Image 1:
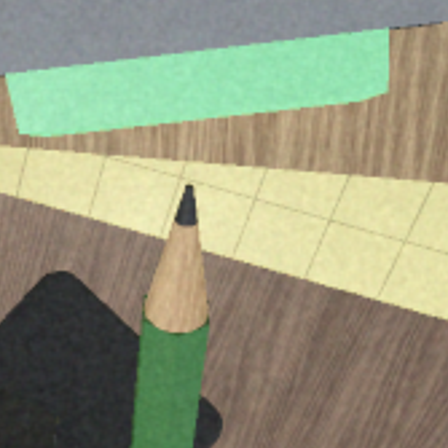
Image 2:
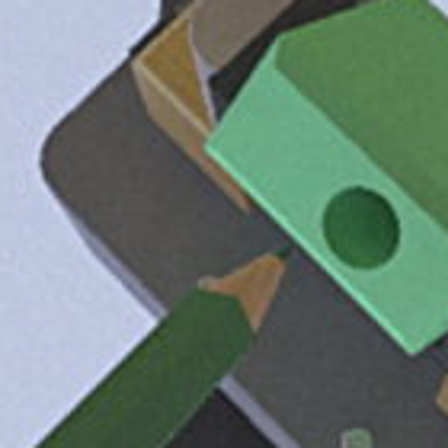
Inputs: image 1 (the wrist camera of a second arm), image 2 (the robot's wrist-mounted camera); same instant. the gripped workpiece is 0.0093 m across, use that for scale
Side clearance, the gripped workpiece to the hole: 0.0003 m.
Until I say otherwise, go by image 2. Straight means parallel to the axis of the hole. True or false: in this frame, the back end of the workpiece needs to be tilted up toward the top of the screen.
True

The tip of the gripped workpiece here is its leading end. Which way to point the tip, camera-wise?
Toward the camera.

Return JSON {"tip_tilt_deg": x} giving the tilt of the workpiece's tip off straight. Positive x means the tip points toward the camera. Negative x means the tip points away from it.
{"tip_tilt_deg": -3}

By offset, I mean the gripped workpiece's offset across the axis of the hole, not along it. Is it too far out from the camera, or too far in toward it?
Too far out from the camera, 0.6 mm.

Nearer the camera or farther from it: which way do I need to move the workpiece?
Nearer the camera.

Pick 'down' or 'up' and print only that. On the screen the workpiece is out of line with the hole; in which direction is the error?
up
